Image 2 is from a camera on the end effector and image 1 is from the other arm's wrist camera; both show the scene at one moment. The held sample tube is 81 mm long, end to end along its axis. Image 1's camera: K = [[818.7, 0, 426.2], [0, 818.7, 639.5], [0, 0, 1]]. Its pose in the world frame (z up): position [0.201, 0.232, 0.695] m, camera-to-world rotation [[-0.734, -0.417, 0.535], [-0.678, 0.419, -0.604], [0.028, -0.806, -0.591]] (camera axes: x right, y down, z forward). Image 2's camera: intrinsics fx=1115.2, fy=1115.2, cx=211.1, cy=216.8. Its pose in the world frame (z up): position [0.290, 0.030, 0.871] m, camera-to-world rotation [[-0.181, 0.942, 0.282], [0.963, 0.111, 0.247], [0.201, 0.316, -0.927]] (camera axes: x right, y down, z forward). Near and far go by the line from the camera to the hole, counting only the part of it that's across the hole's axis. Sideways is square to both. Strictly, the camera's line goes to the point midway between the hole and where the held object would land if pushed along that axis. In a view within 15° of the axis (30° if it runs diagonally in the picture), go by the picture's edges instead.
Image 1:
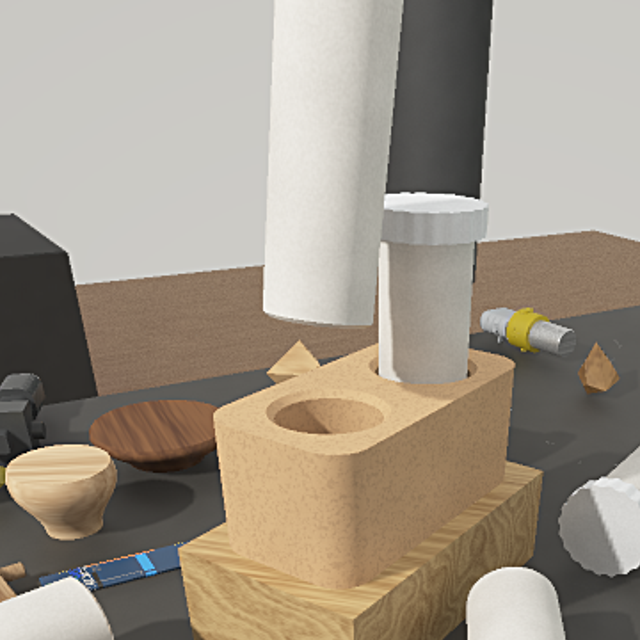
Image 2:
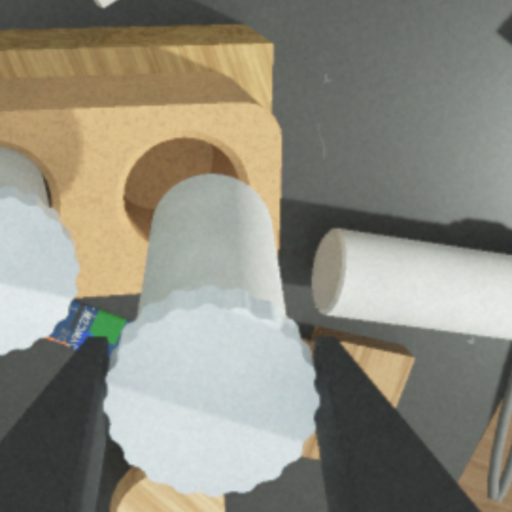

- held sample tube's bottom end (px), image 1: [318, 320]
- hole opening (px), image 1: [329, 410]
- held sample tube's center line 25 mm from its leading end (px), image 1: [325, 209]
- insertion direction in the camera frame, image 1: [-0.03, 0.81, 0.59]
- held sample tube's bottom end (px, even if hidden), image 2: [211, 230]
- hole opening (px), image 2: [183, 197]
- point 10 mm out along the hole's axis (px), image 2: [191, 210]
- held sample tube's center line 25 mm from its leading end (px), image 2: [211, 271]
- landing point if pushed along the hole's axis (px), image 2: [192, 199]
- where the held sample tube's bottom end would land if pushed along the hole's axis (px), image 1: [322, 412]

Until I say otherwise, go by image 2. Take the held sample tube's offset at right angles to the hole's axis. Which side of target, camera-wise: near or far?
Far.

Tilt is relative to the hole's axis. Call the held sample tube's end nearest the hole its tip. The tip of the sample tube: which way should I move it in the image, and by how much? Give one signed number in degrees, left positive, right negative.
10°

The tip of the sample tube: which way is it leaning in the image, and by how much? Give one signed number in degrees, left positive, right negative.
-10°

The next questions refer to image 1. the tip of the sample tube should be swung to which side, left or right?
right

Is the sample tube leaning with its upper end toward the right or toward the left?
Its upper end is leaning toward the right.
